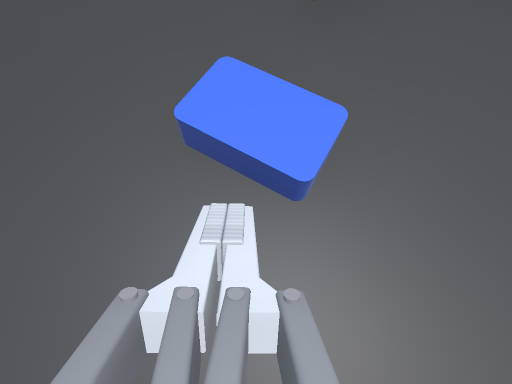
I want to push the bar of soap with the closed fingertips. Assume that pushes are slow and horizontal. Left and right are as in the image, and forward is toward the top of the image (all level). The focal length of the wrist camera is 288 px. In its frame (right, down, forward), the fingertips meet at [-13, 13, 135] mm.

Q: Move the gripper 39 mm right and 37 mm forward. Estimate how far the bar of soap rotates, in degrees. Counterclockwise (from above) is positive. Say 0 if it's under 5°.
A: 28

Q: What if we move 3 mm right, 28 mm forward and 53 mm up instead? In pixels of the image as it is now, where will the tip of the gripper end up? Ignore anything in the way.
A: [229, 93]

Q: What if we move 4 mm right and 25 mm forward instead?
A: [238, 172]

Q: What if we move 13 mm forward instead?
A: [229, 194]
